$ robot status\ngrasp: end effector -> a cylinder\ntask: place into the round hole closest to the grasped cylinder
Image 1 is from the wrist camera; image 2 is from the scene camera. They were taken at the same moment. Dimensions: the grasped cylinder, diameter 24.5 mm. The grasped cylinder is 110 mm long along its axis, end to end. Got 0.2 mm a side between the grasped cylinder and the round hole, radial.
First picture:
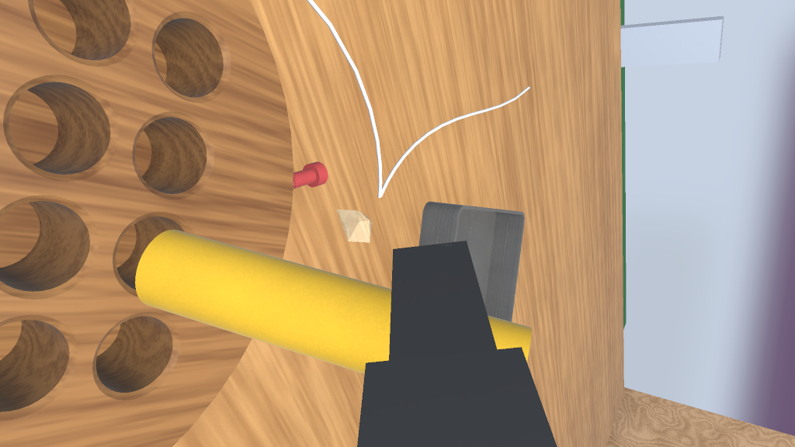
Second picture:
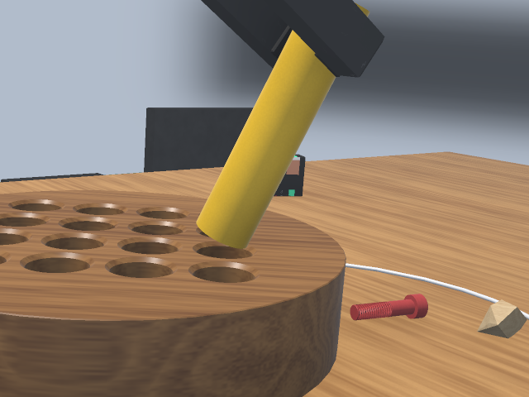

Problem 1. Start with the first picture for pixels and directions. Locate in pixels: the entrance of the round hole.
[158, 255]
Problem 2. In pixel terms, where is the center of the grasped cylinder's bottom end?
[164, 267]
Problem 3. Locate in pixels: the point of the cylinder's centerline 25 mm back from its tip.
[235, 288]
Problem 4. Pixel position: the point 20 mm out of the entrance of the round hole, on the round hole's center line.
[194, 265]
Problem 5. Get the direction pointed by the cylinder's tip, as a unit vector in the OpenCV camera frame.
[-0.95, -0.23, 0.21]
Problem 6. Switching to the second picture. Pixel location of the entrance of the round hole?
[224, 249]
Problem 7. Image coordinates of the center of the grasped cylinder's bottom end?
[221, 233]
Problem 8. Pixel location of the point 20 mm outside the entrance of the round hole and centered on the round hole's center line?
[227, 205]
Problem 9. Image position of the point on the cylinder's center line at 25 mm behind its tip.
[247, 183]
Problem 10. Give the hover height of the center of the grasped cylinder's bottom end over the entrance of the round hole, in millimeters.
8
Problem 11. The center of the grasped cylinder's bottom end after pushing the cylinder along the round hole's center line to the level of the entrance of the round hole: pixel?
[220, 251]
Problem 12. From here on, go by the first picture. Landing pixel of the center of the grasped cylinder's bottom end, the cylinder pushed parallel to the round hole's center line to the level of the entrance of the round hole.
[151, 263]
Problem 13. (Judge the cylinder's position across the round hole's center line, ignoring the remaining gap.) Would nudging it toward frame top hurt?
No
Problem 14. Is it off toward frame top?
No
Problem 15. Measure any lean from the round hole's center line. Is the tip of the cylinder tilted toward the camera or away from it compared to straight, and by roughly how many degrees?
Toward the camera, 23°
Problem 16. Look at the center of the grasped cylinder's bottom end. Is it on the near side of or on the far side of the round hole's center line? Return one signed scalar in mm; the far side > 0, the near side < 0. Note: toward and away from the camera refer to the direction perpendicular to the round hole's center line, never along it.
-1
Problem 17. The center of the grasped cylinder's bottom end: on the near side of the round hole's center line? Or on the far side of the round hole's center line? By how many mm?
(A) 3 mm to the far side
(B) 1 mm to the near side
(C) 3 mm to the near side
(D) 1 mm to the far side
B
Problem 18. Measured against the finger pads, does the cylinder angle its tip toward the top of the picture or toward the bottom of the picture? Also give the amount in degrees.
15° up
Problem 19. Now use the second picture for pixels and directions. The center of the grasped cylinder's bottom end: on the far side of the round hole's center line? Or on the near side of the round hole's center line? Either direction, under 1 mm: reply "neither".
Near side
